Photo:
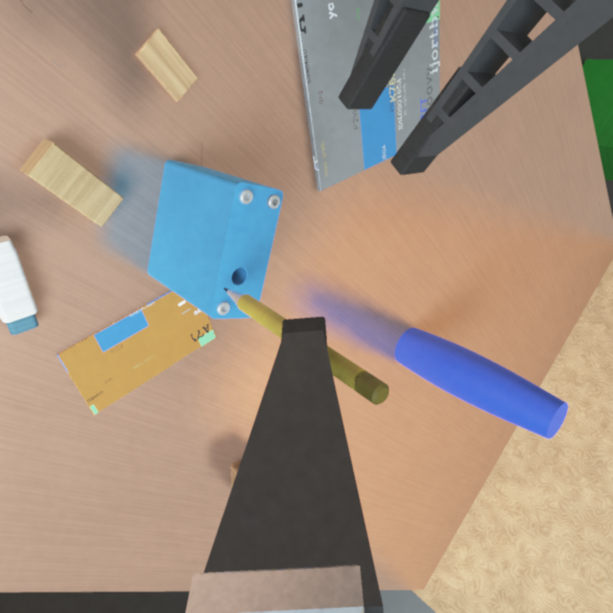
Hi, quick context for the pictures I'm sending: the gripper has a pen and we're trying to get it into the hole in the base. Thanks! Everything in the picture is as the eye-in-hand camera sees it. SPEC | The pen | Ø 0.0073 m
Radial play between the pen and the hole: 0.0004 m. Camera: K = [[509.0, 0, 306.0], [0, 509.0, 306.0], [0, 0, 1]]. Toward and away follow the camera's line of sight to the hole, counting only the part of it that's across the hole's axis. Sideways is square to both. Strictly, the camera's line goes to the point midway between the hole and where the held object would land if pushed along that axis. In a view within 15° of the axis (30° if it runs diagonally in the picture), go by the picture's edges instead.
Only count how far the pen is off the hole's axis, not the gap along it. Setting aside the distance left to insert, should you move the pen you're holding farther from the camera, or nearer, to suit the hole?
Farther
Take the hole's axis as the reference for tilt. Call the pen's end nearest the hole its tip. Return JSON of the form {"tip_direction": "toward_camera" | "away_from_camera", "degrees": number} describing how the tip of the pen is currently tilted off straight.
{"tip_direction": "away_from_camera", "degrees": 2.5}
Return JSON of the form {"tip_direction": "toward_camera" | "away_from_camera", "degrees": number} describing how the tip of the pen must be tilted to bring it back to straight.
{"tip_direction": "toward_camera", "degrees": 2.5}
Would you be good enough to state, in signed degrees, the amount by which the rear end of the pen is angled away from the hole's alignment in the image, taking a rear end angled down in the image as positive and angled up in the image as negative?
+2.0°
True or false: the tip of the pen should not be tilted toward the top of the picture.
True
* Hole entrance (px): (239, 276)
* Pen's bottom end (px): (224, 288)
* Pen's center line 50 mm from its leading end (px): (291, 333)
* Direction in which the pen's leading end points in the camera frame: [-0.61, -0.36, 0.71]
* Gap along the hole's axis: 2.7 mm
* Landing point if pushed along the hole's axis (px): (220, 286)
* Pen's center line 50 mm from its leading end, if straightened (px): (297, 331)
